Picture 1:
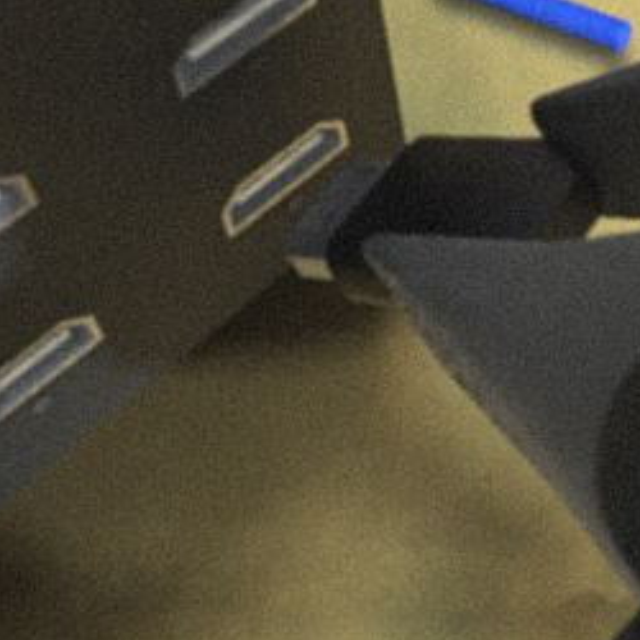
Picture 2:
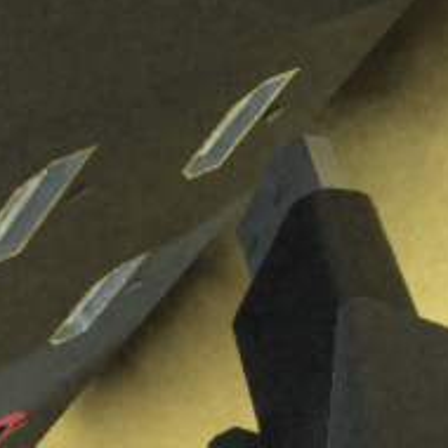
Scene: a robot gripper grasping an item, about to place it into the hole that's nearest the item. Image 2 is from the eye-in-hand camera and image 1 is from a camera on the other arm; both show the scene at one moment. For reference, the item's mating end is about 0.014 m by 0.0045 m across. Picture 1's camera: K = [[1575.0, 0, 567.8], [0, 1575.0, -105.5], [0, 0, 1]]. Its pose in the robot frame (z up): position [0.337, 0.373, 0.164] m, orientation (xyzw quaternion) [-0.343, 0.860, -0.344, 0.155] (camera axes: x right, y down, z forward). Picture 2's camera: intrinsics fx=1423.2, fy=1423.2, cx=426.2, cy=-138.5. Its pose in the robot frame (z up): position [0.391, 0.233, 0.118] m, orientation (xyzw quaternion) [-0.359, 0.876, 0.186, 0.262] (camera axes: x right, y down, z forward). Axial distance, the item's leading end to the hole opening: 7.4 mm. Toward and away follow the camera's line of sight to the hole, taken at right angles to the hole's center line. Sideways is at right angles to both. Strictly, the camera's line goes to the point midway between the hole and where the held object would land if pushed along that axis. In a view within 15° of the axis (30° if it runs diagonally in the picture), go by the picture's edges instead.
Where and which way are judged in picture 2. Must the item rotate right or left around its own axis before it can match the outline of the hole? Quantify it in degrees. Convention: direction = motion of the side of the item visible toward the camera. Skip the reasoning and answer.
0°
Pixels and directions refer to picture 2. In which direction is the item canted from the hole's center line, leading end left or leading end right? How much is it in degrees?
right, 12°
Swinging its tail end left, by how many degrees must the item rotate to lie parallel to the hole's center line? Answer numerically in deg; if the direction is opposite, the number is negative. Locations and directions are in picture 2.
-12
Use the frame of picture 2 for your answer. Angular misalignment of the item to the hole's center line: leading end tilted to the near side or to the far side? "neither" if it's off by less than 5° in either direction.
far side
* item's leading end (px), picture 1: (331, 210)
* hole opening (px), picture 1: (285, 171)
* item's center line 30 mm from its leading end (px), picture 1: (542, 226)
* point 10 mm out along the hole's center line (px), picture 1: (346, 227)
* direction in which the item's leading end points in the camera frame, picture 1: [-0.73, 0.09, 0.67]
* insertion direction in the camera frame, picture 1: [-0.72, -0.48, 0.50]
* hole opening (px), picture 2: (232, 128)
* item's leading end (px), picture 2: (277, 191)
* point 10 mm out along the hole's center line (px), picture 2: (293, 214)
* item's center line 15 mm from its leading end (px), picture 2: (318, 316)
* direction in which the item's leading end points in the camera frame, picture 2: [-0.31, -0.51, 0.80]
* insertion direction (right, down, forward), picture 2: [-0.61, -0.73, 0.33]
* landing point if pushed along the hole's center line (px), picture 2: (232, 127)
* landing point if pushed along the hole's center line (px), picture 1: (286, 169)
